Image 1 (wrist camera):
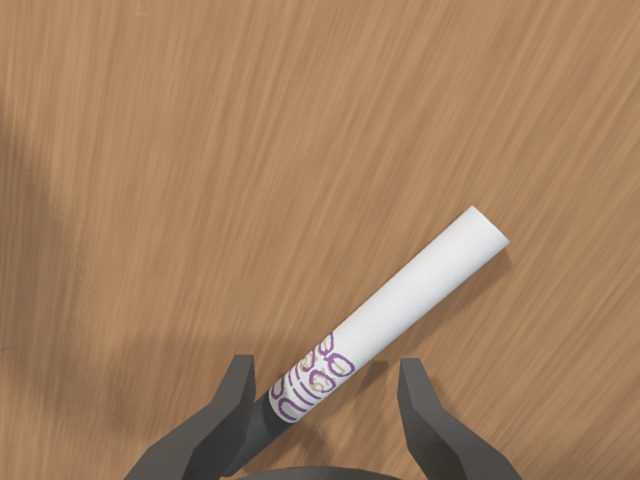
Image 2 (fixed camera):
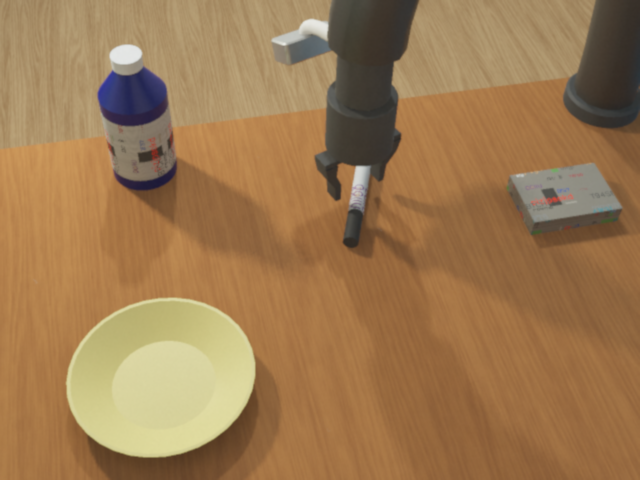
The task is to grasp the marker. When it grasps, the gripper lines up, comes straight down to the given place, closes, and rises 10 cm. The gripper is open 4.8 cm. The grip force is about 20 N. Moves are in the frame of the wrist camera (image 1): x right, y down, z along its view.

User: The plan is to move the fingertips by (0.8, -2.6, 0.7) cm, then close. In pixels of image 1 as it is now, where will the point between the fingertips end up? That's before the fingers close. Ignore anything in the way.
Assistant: (348, 296)

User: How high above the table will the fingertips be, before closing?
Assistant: 0.4 cm

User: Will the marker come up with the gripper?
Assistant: No.
